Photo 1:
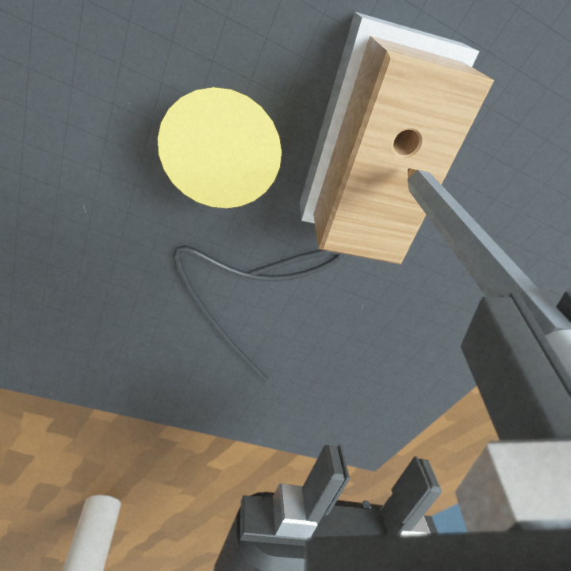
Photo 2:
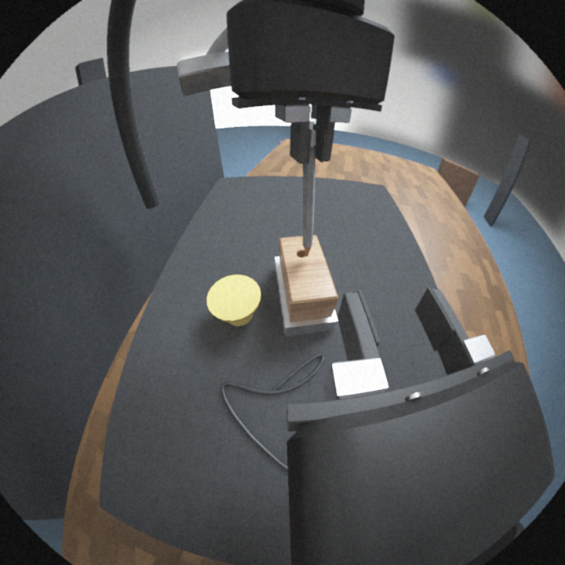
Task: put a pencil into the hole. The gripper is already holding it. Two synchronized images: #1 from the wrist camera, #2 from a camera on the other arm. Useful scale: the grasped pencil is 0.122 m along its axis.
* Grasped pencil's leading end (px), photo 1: (408, 169)
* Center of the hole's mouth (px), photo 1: (406, 143)
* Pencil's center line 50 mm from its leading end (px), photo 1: (450, 220)
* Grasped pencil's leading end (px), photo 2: (307, 256)
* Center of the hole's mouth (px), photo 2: (301, 253)
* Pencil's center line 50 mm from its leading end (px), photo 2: (308, 213)
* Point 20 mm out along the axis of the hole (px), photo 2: (302, 238)
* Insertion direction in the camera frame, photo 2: [0.03, 0.61, 0.79]
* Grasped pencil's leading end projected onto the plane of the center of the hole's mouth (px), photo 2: (306, 259)
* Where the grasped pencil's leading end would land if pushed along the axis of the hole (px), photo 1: (406, 166)
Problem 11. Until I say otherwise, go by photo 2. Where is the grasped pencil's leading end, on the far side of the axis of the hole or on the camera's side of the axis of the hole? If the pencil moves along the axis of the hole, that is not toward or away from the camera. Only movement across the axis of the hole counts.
Camera's side
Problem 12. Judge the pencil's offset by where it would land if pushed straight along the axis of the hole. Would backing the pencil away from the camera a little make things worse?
No
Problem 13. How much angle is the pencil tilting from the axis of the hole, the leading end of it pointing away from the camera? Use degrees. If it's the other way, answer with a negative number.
-5
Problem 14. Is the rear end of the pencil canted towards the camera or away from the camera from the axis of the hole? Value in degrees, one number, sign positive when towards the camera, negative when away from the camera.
-5
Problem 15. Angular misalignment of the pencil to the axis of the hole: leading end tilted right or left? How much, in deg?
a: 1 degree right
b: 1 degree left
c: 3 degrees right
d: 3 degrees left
c
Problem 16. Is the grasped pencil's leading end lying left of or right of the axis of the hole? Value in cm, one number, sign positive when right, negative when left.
0.6
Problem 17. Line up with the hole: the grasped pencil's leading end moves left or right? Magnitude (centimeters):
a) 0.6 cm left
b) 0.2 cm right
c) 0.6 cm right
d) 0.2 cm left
a
